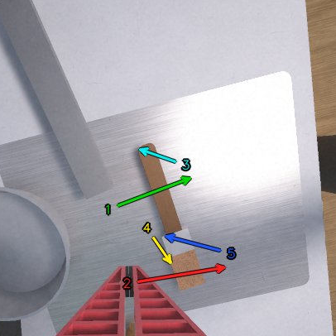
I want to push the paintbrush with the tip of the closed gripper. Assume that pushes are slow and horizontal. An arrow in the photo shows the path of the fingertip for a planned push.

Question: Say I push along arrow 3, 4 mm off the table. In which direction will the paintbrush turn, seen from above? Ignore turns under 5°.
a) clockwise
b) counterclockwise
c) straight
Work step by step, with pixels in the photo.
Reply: The push goes from [175, 161] to [140, 149].
In the photo, it goes mostly left.
The center of mass is at [172, 227].
The push's line passes above the center of mass.
Pushing left, above the center of mass, turns it counterclockwise.
Answer: b
